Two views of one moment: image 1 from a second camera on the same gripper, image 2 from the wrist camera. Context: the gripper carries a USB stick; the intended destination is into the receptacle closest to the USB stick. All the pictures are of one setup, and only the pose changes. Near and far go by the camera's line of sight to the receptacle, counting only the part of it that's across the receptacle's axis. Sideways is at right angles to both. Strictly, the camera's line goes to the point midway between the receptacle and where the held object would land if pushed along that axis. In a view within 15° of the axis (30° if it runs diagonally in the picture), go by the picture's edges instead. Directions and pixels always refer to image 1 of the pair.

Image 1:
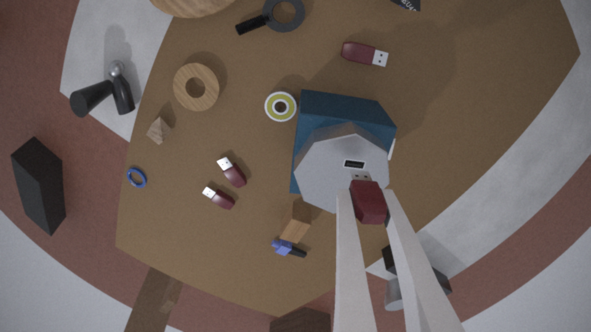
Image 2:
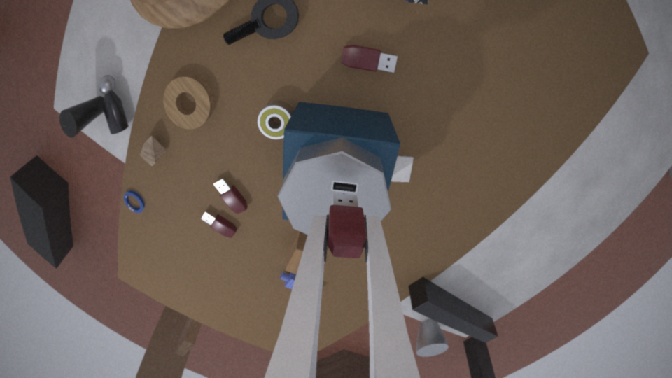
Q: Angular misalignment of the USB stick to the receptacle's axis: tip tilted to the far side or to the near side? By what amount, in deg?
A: 1° to the near side
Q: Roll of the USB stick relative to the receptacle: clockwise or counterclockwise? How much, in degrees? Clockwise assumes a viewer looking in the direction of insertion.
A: 0°

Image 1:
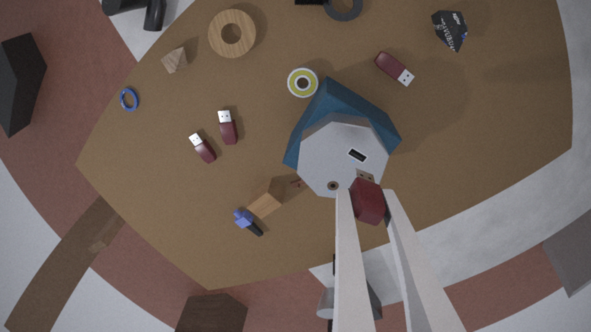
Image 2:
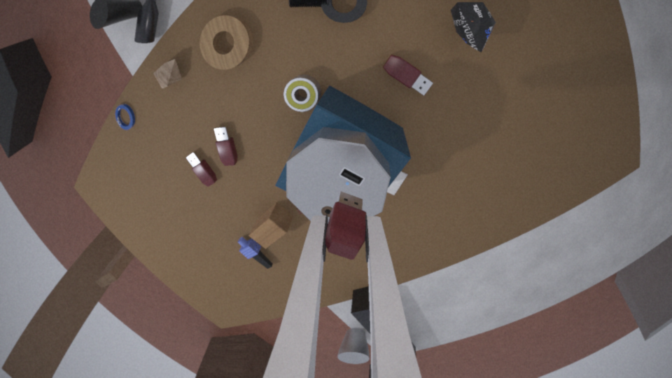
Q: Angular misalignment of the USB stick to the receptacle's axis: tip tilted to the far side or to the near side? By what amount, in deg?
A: 0°
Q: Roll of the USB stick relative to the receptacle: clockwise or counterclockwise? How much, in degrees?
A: 9° counterclockwise

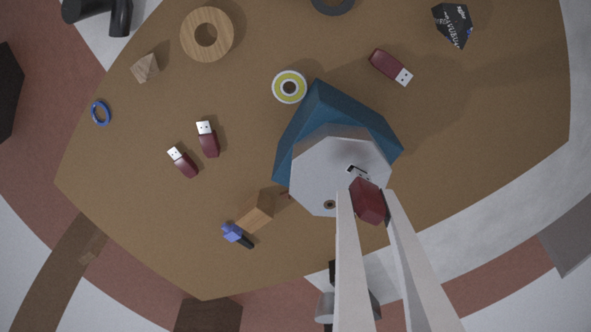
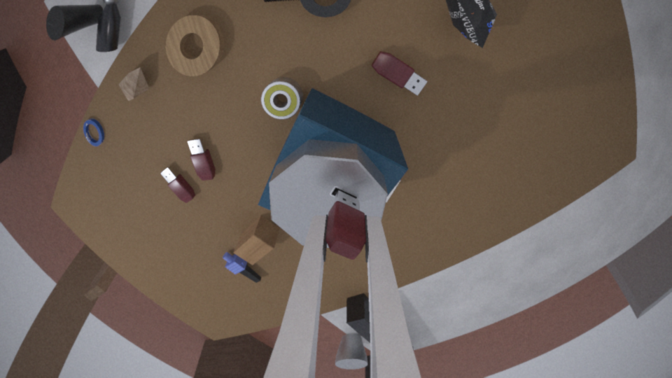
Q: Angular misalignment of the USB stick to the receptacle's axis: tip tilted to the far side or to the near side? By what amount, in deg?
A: 3° to the far side
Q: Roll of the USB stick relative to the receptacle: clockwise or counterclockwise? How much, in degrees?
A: 0°

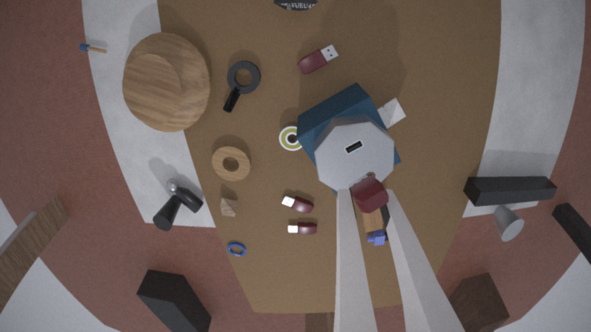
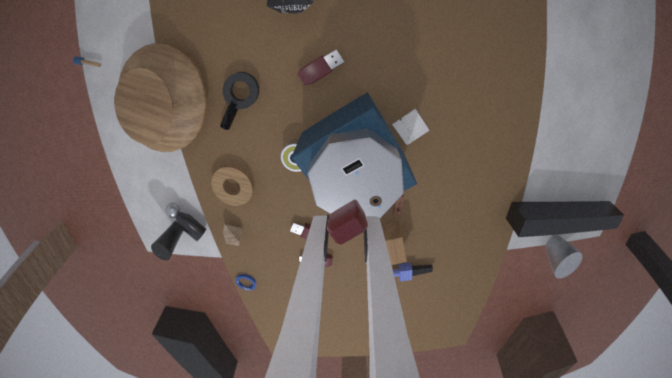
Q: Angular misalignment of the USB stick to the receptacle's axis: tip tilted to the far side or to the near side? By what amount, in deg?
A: 19° to the far side
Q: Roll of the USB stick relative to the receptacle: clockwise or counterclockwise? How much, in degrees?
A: 1° clockwise

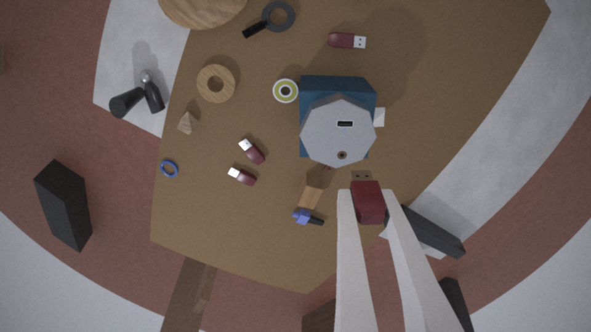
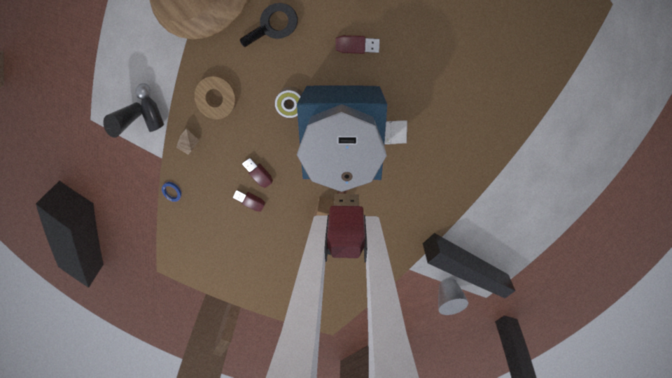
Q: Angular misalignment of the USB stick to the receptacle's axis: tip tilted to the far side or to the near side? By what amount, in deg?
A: 0°
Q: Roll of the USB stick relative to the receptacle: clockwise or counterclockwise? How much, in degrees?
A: 0°

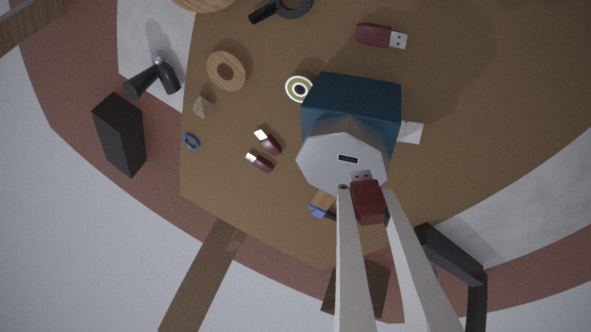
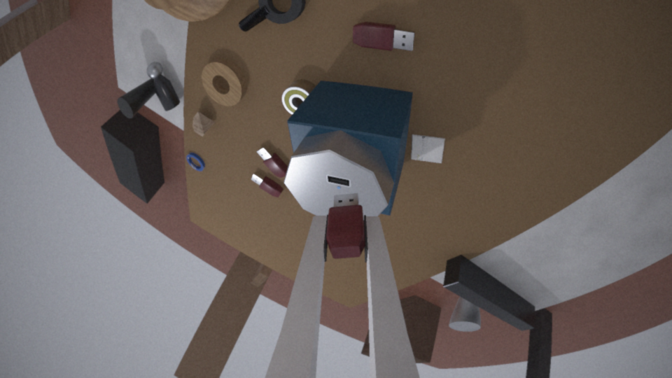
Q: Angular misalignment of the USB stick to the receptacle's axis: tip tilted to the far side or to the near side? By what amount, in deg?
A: 14° to the far side
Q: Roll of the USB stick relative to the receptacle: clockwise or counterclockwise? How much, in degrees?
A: 8° counterclockwise
